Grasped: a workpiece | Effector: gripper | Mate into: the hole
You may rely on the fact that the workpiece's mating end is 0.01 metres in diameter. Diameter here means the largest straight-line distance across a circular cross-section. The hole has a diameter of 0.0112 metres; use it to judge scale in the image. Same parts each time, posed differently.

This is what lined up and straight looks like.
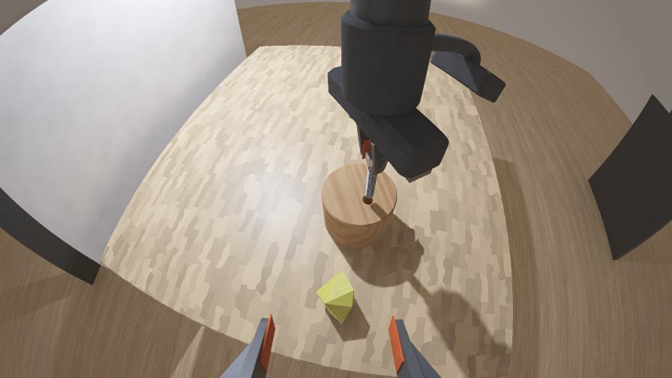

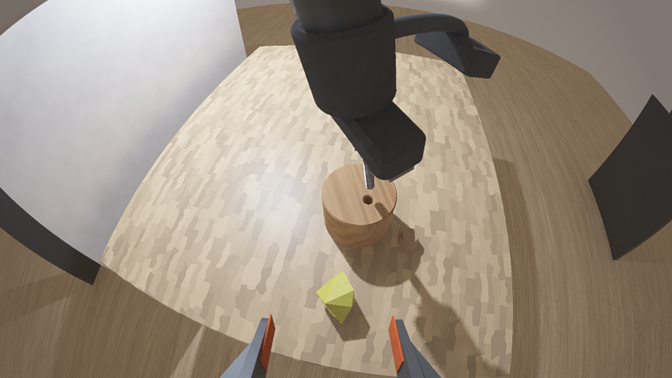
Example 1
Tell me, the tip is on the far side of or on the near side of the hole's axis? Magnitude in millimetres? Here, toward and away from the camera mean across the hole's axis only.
Far side, 6.1 mm
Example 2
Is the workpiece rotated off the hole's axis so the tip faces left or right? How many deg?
Right, 8°
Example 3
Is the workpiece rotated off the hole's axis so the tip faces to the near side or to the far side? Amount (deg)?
Far side, 3°
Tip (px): [370, 186]
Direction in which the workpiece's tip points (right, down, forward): [0.16, 0.55, 0.82]

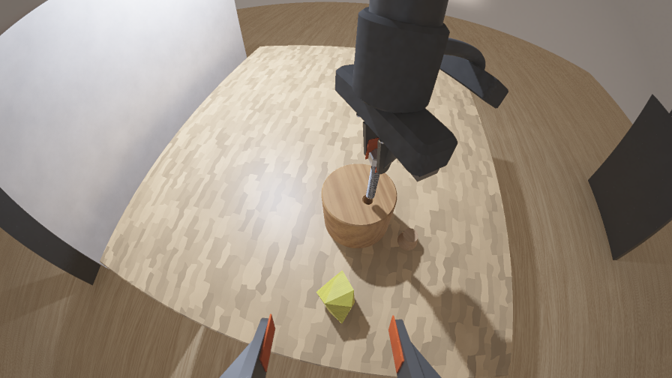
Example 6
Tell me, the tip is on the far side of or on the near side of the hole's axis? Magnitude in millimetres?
Near side, 1.8 mm
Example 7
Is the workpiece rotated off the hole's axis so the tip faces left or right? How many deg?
Left, 2°
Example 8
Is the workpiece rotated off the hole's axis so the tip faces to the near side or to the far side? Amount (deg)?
Near side, 1°
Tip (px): [370, 195]
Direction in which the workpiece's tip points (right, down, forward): [-0.01, 0.60, 0.80]
